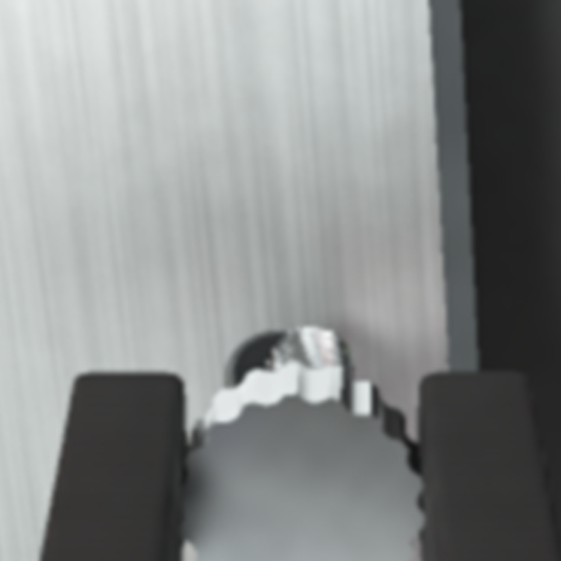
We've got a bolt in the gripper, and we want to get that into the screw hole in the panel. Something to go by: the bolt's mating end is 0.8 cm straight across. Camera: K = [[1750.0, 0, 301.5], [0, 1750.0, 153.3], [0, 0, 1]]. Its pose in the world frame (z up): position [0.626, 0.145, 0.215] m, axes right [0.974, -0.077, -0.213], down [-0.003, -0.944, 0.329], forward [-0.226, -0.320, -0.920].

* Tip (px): [311, 365]
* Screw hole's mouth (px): [278, 379]
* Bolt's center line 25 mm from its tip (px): [301, 493]
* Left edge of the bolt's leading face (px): [269, 364]
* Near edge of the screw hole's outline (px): [278, 337]
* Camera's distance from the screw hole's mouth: 16.9 cm
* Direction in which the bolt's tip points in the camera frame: [0.04, -0.29, 0.96]
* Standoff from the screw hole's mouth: 6 mm
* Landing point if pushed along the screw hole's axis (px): [311, 339]
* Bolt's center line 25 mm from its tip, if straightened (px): [313, 504]

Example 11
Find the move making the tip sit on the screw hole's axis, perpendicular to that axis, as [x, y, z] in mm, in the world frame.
[-3.4, -4.0, 0.7]

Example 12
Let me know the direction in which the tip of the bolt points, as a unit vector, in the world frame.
[-0.18, -0.04, -0.98]

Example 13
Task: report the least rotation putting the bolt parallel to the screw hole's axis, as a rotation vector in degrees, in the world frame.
[2, 2, 0]

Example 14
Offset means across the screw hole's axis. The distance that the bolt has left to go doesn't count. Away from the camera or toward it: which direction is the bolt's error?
Toward the camera.

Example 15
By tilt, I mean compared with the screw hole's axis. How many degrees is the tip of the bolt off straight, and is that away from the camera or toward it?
2.1°, away from the camera

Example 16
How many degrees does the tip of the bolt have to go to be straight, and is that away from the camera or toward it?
2.1°, toward the camera

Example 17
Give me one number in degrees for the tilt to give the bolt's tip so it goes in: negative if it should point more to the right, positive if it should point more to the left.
+2.1°

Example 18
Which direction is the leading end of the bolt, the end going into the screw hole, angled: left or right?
right

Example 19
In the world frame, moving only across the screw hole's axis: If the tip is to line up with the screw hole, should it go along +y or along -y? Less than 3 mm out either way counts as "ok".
-y
